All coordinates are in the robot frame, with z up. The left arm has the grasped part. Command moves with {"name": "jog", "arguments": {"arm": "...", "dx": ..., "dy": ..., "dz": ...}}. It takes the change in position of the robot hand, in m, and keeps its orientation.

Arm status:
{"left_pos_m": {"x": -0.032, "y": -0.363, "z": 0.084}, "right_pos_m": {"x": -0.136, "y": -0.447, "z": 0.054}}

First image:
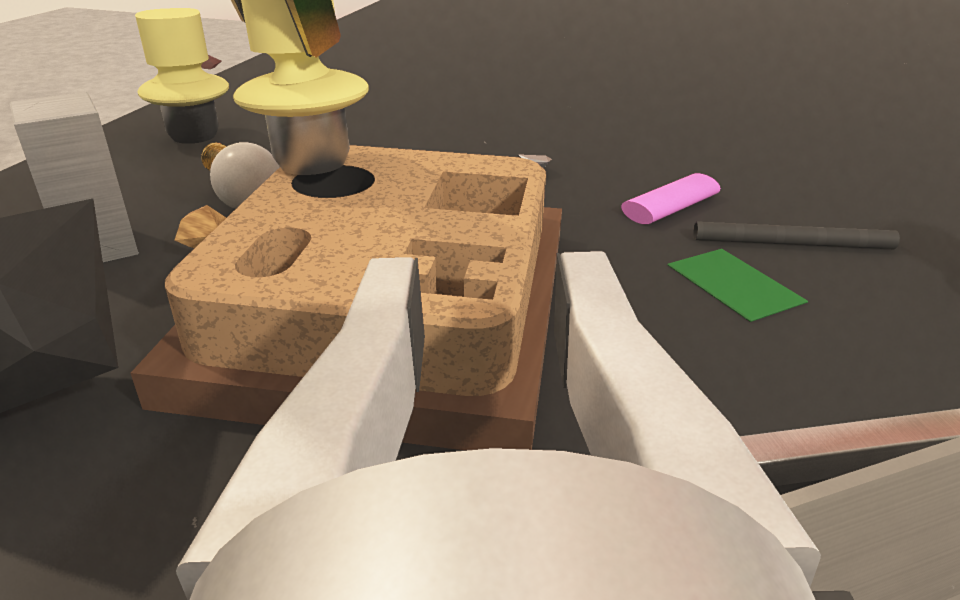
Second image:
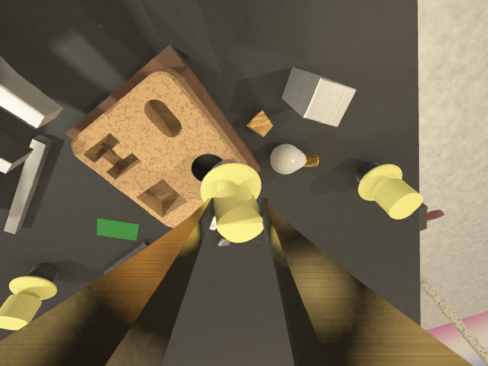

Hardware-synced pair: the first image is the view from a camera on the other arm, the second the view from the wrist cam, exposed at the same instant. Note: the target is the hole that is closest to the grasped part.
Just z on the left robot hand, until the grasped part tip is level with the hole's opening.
{"name": "jog", "arguments": {"arm": "left", "dx": 0.000, "dy": 0.000, "dz": -0.001}}
